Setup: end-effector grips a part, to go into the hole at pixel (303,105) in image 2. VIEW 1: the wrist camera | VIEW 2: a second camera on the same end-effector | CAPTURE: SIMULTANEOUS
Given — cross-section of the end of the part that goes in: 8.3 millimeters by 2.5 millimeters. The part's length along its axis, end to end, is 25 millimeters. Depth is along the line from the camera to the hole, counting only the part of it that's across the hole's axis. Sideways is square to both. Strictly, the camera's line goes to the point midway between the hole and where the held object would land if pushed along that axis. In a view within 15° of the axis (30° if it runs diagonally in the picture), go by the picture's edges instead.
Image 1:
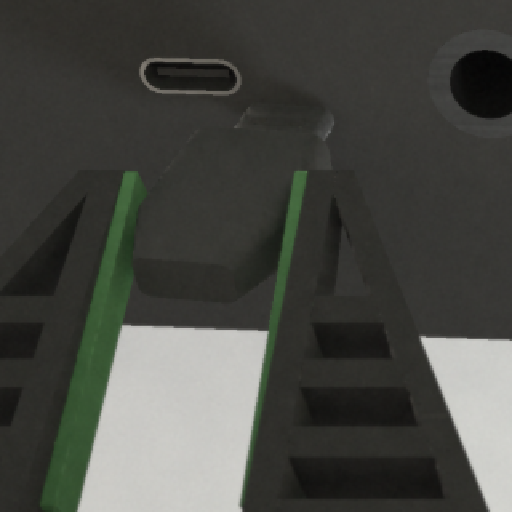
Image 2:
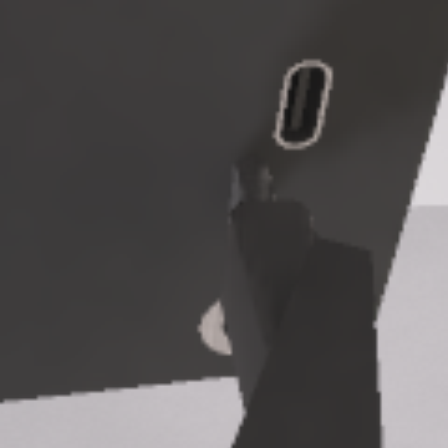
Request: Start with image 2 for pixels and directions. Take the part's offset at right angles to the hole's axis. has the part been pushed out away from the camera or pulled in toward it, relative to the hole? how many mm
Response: pushed out away from the camera, 7 mm
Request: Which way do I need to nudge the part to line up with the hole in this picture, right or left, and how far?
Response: Right, 6 mm
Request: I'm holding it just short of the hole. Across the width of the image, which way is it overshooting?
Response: To the left.
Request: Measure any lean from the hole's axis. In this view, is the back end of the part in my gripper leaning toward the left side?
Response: Yes
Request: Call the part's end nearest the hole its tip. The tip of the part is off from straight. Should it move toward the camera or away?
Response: toward
